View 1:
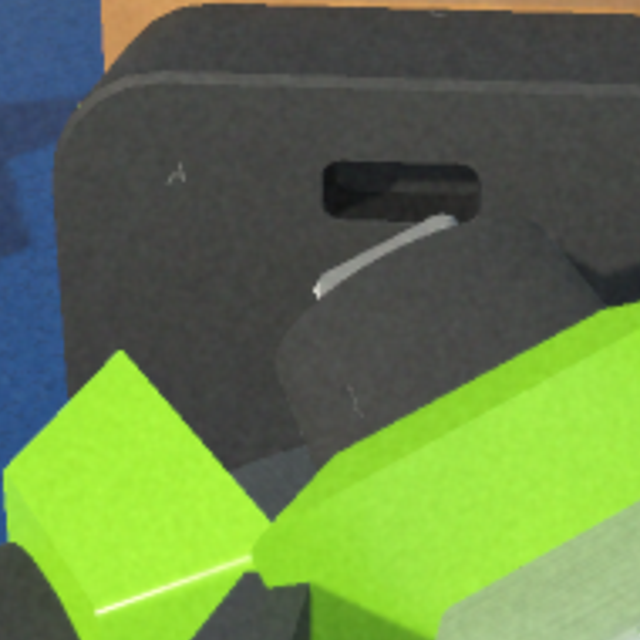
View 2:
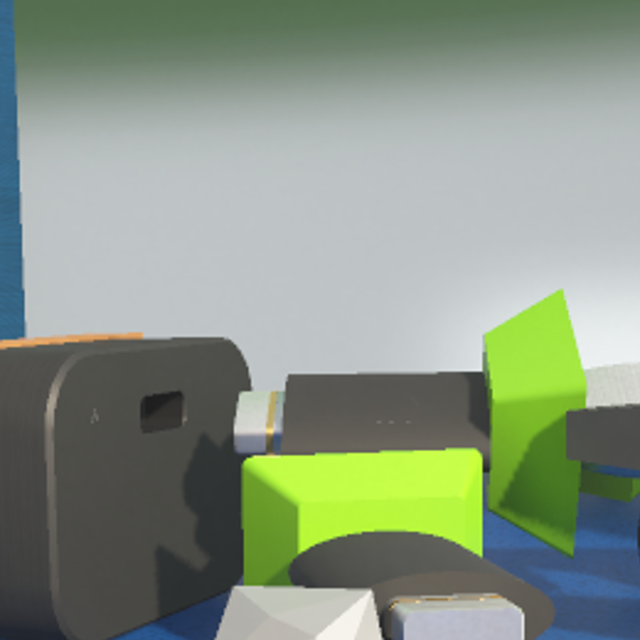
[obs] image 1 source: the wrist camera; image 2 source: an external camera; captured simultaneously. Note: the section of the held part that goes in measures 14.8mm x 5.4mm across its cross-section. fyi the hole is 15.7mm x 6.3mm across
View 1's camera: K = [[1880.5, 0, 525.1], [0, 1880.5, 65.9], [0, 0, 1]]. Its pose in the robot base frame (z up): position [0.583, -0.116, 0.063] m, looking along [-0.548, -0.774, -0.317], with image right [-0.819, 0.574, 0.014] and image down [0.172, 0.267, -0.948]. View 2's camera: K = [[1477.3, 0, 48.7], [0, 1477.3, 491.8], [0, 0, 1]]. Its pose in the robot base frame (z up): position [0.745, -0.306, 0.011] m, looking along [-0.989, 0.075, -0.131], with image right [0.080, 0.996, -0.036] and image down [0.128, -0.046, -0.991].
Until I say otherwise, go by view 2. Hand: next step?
Swing the held part's tail end 21° nearer to the camera, pivoting on its tip. Turn it 23° clockwise, as seen from its tail end. Move the held part 1.5 mm toward the top of the picture and 0.7 mm nearer to the camera. Then guide it straight in.
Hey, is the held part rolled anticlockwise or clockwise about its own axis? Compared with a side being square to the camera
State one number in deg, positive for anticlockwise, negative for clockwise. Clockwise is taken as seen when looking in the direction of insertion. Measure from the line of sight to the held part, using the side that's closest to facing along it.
29
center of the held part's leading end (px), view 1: (390, 266)
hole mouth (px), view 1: (401, 193)
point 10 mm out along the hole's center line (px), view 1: (389, 233)
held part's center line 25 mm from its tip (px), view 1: (465, 390)
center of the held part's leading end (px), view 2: (237, 422)
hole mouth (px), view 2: (163, 412)
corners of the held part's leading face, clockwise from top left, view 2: (240, 390), (241, 416), (235, 456), (233, 429)
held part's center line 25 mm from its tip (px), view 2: (389, 421)
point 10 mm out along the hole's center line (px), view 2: (215, 413)
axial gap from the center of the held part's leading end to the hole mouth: 13.9 mm
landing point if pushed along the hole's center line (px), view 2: (165, 421)
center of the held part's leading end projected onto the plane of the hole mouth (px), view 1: (406, 208)
